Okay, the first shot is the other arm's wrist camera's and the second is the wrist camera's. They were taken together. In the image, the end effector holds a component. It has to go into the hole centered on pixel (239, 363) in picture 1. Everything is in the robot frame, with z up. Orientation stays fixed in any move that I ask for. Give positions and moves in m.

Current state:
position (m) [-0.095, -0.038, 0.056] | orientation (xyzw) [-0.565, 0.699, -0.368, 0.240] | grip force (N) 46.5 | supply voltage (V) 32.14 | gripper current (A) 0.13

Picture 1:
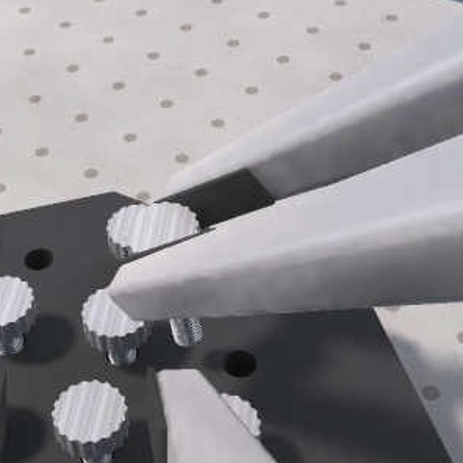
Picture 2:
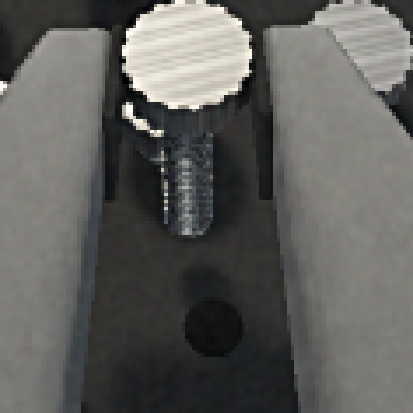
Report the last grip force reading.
46.5 N

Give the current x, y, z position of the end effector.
[-0.095, -0.038, 0.056]
